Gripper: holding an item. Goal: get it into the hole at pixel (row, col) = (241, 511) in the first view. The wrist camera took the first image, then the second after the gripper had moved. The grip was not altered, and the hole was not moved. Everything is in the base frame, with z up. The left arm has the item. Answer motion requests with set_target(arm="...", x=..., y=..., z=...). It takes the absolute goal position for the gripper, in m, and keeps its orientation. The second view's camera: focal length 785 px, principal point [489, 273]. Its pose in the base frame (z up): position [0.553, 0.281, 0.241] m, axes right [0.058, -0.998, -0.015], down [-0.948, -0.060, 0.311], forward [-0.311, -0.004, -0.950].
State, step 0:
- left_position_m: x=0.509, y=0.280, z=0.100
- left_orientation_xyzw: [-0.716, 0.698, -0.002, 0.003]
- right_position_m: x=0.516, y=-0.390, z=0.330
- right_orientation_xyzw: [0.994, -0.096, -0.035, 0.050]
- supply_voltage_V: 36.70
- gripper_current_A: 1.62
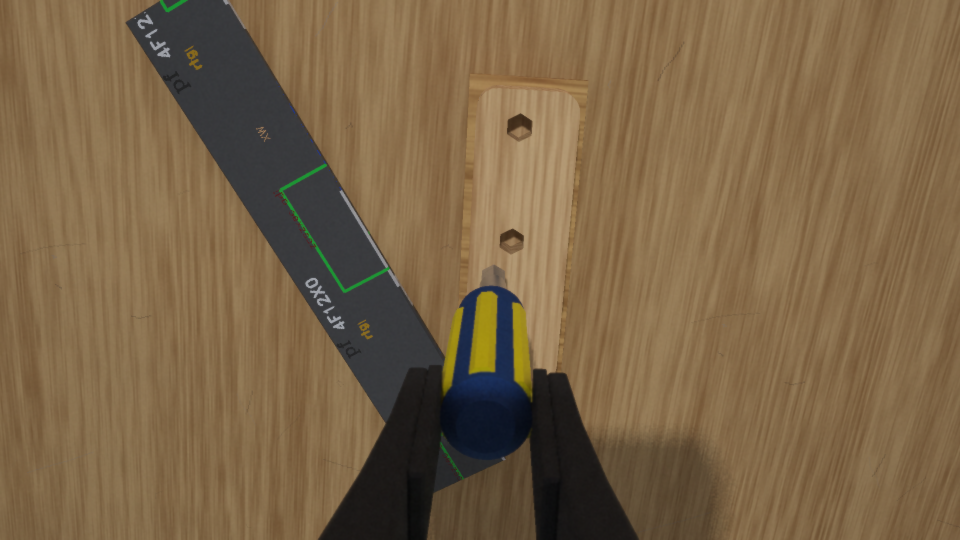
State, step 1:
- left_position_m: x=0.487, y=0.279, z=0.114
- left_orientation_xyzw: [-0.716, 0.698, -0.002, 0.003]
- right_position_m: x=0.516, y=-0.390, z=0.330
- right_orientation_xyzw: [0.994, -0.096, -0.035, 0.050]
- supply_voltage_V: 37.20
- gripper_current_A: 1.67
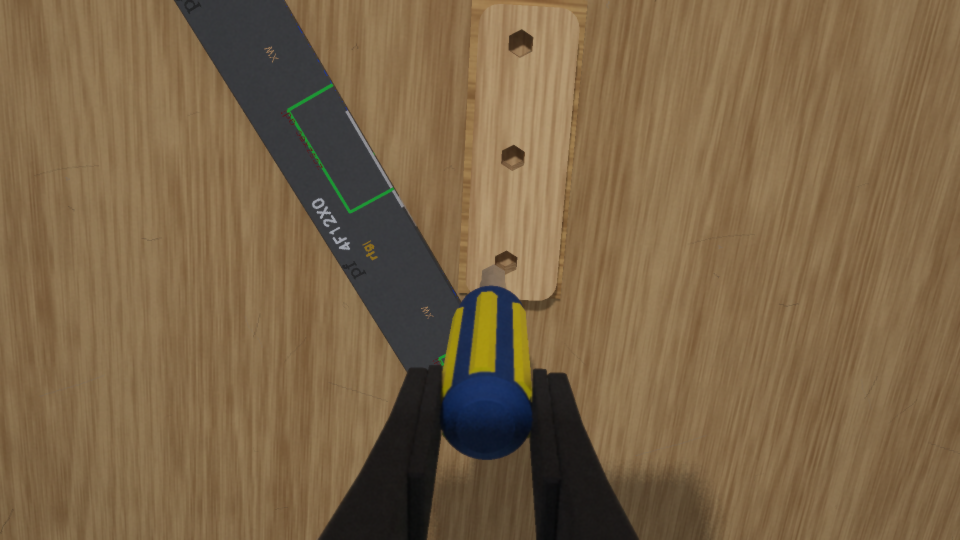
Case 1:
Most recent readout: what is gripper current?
1.67 A
